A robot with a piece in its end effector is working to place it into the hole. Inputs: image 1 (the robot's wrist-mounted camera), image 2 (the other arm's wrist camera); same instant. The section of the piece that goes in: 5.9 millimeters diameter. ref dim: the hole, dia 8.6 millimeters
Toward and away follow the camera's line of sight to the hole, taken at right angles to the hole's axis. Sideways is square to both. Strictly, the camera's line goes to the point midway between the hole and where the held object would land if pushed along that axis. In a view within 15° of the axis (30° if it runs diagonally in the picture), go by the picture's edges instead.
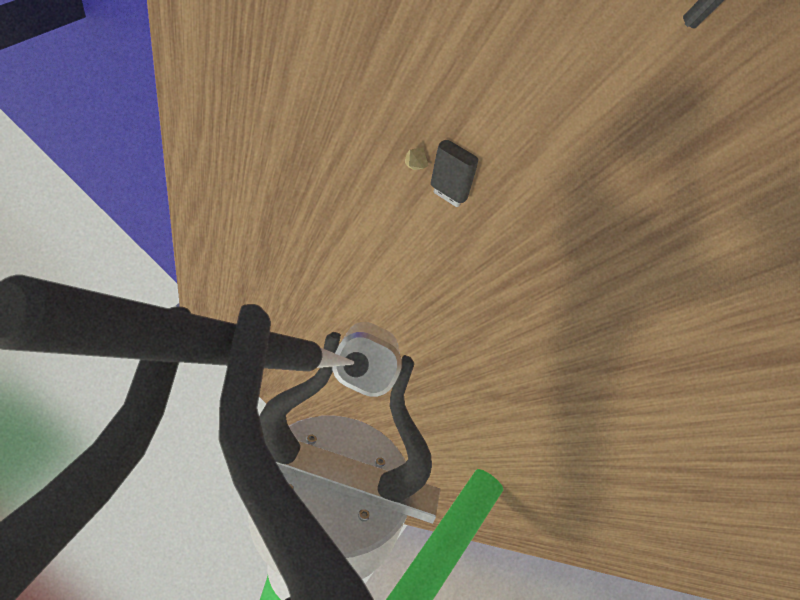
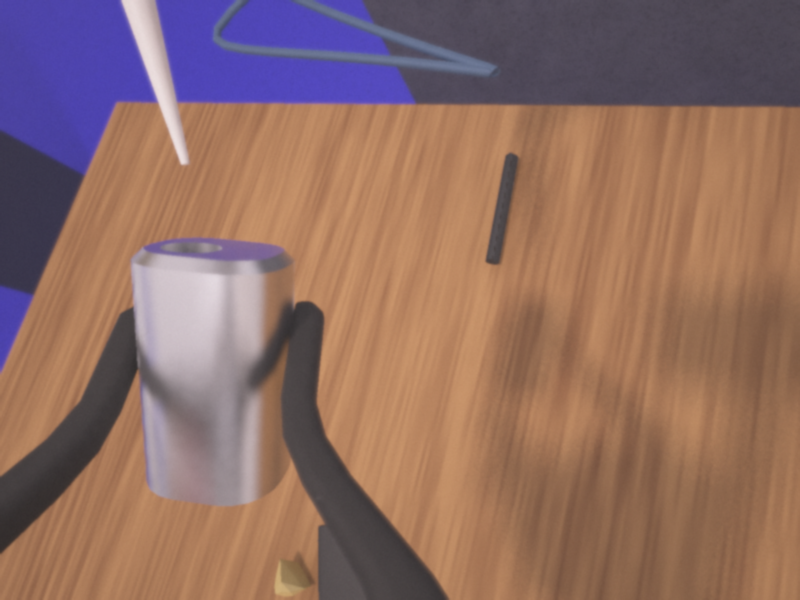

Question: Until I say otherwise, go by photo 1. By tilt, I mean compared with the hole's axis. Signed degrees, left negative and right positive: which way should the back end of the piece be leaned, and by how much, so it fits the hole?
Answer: +14°
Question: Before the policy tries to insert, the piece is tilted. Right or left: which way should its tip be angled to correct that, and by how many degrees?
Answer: Left, 14 degrees
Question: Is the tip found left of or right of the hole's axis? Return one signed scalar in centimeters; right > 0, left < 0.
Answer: -0.06
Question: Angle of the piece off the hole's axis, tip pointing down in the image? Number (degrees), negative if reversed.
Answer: 12
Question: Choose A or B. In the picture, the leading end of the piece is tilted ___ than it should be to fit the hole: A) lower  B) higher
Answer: A
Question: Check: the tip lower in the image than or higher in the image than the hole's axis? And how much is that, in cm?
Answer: 0.28 cm higher
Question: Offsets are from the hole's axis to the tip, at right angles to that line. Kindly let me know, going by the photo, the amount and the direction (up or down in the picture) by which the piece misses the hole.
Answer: Up, 2.8 mm
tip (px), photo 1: (352, 362)
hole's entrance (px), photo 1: (356, 364)
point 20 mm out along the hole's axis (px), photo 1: (352, 376)
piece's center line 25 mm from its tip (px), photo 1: (323, 358)
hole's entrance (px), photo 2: (191, 247)
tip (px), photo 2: (185, 164)
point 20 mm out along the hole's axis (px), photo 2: (186, 107)
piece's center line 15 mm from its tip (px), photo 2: (156, 60)
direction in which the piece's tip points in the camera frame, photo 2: [0.22, 0.96, 0.15]
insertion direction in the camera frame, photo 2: [-0.08, 0.96, 0.27]
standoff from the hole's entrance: 1.21 cm
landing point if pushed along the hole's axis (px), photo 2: (188, 244)
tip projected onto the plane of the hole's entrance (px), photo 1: (354, 356)
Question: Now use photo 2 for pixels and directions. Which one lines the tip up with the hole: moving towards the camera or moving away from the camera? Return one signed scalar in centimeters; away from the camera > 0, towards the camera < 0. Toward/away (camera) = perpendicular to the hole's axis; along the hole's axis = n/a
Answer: -0.29
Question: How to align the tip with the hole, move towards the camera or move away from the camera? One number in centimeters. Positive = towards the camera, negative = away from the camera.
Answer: 0.29
